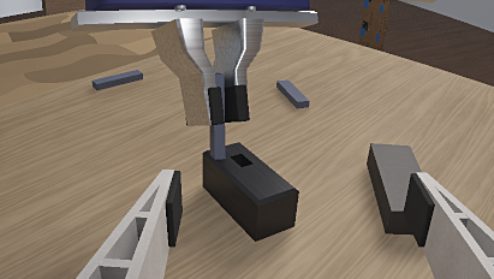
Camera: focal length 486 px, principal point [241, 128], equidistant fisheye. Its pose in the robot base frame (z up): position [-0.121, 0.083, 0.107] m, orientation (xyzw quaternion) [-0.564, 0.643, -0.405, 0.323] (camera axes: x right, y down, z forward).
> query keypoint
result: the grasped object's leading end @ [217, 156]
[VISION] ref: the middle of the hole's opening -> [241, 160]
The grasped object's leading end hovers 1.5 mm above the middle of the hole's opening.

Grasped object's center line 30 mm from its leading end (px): [216, 89]
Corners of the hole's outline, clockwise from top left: [229, 156], [241, 153], [253, 163], [241, 167]
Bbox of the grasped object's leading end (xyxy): [210, 154, 225, 159]
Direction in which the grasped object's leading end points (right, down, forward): [0.01, 0.98, 0.19]
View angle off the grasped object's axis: 76°
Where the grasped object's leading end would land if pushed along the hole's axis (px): [217, 159]
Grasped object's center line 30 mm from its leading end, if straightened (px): [219, 94]
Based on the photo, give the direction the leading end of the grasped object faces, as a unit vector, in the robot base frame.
[-0.29, -0.01, -0.96]
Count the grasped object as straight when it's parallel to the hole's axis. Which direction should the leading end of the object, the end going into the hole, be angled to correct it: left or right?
left
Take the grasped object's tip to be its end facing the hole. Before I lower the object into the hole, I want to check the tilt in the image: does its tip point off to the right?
Yes
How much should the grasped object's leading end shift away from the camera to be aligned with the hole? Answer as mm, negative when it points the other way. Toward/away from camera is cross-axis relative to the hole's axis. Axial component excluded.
0.3
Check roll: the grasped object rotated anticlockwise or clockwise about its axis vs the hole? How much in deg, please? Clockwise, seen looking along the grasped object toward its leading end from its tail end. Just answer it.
Clockwise, 15°
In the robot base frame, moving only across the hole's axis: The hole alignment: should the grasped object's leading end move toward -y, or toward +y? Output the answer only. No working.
-y
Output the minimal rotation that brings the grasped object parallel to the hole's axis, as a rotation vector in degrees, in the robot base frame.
[0, -17, 0]
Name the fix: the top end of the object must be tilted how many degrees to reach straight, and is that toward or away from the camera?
16 degrees toward the camera
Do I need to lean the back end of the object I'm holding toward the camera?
Yes.
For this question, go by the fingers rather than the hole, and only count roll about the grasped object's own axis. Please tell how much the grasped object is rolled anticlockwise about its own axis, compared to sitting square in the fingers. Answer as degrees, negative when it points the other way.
-15
